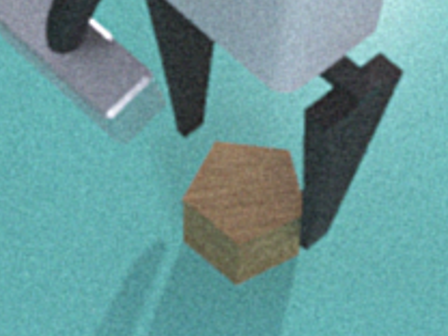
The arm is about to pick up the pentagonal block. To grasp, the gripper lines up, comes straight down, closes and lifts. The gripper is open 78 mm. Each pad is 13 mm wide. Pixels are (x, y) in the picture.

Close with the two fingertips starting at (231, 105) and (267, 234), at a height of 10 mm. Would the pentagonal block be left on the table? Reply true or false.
true
